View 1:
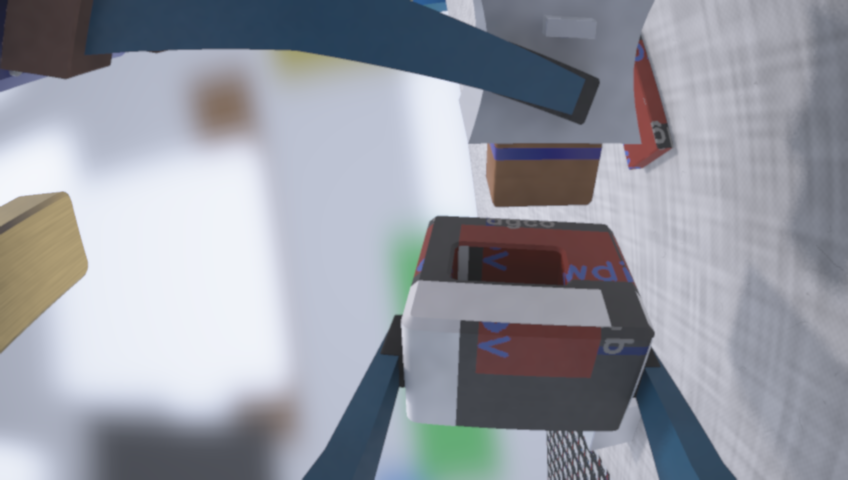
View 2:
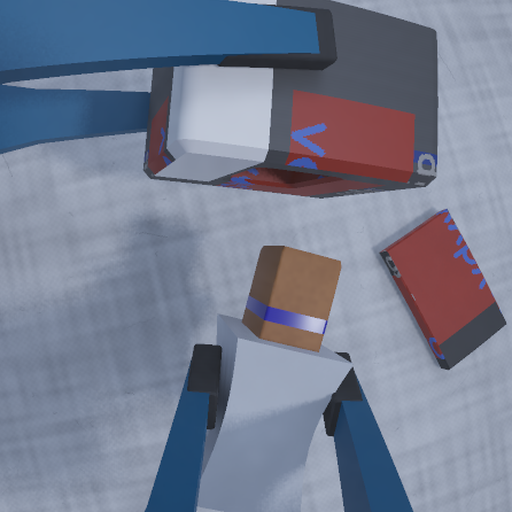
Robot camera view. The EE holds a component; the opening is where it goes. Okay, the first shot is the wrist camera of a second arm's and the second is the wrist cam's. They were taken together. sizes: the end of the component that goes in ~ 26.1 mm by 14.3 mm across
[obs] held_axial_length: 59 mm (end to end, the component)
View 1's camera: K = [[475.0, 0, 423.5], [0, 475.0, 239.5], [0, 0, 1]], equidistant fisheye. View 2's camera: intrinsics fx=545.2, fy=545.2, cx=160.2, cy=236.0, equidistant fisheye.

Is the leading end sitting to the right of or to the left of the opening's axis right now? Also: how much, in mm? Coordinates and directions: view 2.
6 mm right

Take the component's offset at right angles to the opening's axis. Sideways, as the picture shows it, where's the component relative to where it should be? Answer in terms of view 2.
Too far right

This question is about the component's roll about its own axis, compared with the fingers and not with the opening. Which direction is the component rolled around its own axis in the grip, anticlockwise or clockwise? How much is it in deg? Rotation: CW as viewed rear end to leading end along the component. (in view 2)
8° clockwise

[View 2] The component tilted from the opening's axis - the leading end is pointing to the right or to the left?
Right

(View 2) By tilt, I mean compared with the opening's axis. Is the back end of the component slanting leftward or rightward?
It slants leftward.

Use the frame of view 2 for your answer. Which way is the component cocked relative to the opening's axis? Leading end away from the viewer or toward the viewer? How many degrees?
3° away

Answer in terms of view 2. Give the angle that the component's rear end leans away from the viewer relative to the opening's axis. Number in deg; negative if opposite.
-3

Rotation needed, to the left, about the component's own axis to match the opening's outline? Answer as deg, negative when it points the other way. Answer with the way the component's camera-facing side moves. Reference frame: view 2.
-8

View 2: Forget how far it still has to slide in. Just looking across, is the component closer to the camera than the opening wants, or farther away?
farther away
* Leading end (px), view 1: (537, 191)
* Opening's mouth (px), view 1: (509, 261)
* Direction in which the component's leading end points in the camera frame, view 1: [0.03, 0.79, 0.62]
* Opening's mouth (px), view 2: (278, 179)
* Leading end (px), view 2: (299, 252)
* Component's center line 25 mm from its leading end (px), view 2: (272, 352)
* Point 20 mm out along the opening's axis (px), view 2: (270, 268)
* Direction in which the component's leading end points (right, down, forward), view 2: [0.25, -0.97, 0.01]
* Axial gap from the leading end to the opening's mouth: 16 mm
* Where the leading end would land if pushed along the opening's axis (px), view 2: (304, 186)
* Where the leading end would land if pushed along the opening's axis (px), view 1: (532, 245)

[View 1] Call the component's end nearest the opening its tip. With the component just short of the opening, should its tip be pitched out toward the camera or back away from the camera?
Out toward the camera

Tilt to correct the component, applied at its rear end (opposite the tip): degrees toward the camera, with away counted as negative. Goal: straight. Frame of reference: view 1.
-9°
